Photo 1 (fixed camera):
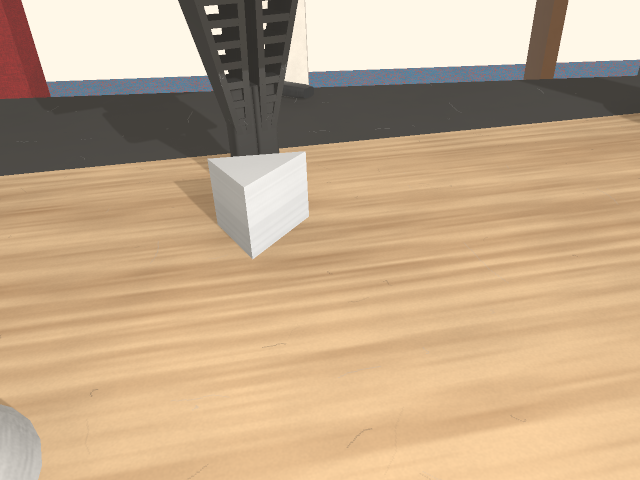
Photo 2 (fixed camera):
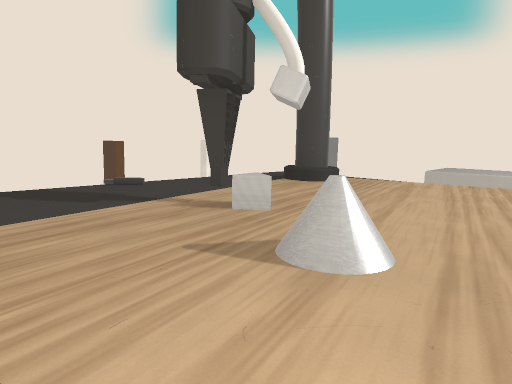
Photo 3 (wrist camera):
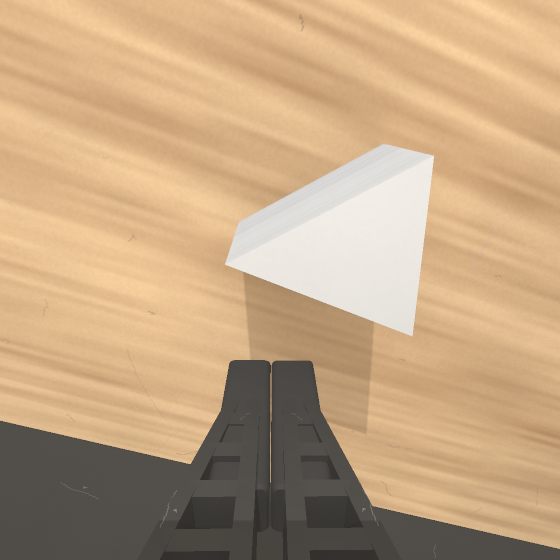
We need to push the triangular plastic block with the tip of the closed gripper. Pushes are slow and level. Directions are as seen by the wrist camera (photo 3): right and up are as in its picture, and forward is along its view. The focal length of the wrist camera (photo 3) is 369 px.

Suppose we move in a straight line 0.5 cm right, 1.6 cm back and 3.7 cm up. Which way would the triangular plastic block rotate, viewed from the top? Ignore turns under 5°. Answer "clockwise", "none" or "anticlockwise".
clockwise

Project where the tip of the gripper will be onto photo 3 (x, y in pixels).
(296, 213)

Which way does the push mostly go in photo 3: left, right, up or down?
up
